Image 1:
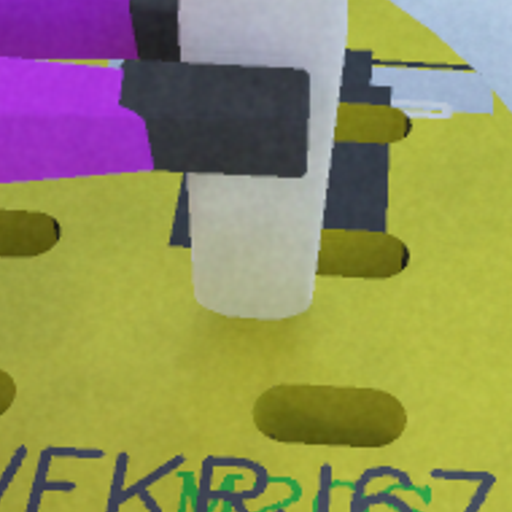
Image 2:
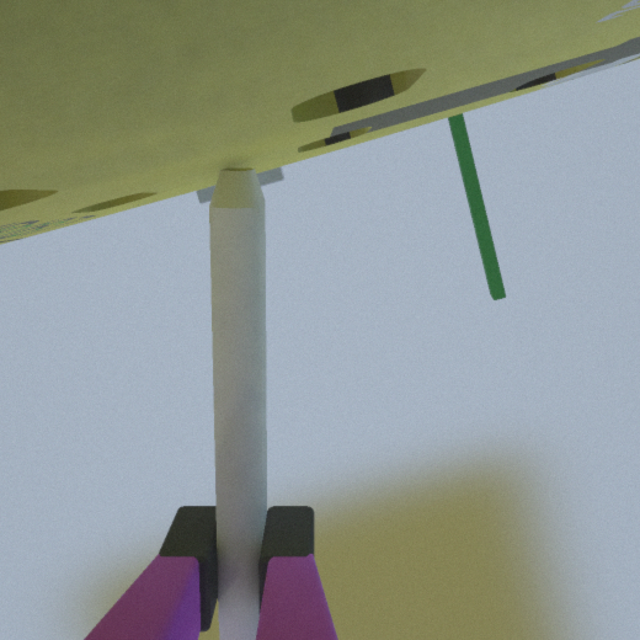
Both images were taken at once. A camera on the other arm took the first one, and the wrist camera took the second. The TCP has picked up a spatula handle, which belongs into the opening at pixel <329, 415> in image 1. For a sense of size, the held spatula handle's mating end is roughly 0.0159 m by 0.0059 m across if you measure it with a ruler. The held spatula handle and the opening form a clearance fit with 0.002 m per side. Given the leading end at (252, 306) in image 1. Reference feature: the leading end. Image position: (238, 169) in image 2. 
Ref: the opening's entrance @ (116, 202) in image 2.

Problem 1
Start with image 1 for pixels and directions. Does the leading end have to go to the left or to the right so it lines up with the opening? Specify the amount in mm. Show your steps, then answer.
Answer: Leading end at (252, 306), opening at (329, 415)
Gap along the axis ≈ 0.8 mm
Pushed straight in, it lands at (252, 310)
Its miss has a component of 77.1 px to the left
Scale that way ≈ 7.54 px/mm
Offset = 77.1 / 7.54 = 10.2 mm
Answer: Right, 10.2 mm
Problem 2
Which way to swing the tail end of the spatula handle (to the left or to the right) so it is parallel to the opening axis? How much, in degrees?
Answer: Left, 3 deg
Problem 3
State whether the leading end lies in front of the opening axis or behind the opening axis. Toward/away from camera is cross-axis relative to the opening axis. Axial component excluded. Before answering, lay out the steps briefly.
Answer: Image 1: leading end at (252, 306), opening at (329, 415)
Image 2: leading end at (238, 169), opening at (116, 202)
Let g be the gap along the axis, d the offset away from image 1's camera, and s the offset to the right in image 1
s ≈ -10.2 mm
In image 1 it looks 14.4 mm out along the axis: 0.63 g + 0.78 d + 0.04 s = 14.4
In image 2 it looks 0.0 mm out along the axis: 1.0 g - 0.01 d + 0.05 s = 0.0
Solving: g = 0.7 mm, d = 18.4 mm
Answer: Behind
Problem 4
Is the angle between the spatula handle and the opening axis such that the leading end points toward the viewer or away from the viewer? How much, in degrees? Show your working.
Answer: If it were straight, the spatula handle would be seen about 44° from end-on
It's seen about 28° from end-on
Its tail end leans 44 - 28 = 16° toward the viewer, so its leading end points away from the viewer
Answer: Away, 16 deg
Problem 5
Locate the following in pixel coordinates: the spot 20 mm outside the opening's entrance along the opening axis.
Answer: (334, 306)
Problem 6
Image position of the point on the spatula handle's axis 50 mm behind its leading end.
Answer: (261, 73)
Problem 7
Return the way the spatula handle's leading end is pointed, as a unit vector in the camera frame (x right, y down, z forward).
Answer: [-0.09, 0.39, 0.92]
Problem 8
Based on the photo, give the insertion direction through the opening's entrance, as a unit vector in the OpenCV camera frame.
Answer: [-0.04, 0.63, 0.77]
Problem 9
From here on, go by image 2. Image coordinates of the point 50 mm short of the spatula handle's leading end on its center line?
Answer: (243, 549)
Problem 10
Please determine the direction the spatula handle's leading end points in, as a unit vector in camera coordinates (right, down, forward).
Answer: [0.01, -0.97, -0.26]
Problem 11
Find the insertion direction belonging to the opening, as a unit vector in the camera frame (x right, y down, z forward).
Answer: [-0.27, -0.94, -0.19]
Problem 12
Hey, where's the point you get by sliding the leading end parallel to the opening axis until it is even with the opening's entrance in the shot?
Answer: (236, 163)
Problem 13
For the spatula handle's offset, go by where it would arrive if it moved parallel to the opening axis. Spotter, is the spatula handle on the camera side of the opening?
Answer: Yes
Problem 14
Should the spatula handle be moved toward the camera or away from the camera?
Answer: away from the camera
